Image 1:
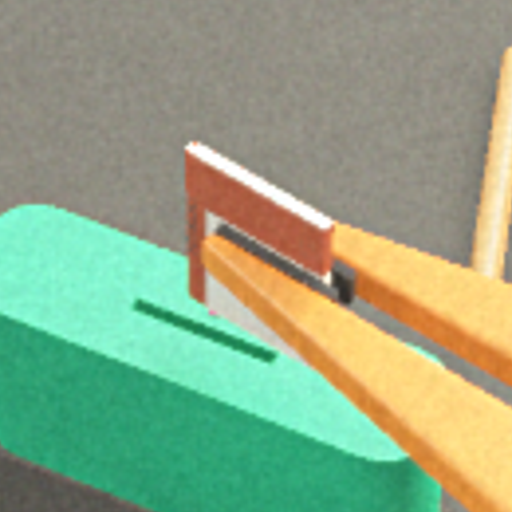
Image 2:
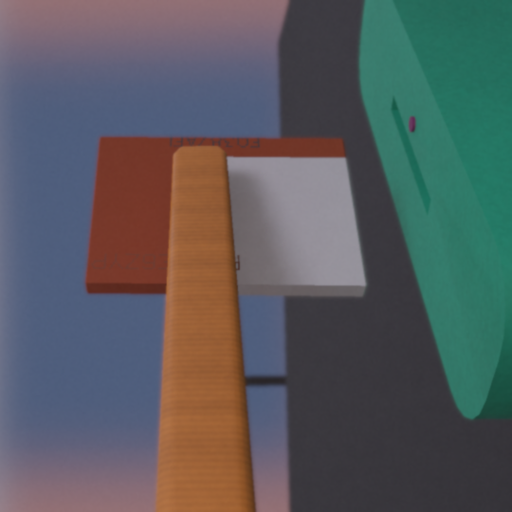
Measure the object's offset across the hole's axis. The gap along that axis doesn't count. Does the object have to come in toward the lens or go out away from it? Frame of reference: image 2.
out

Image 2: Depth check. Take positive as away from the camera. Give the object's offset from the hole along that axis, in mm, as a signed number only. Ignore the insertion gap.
-6.8

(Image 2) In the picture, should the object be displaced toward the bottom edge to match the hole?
No

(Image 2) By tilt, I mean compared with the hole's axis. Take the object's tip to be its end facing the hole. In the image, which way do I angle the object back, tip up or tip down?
Tip up

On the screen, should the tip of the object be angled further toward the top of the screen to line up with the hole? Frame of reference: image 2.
Yes

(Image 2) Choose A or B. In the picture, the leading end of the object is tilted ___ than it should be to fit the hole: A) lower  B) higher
A
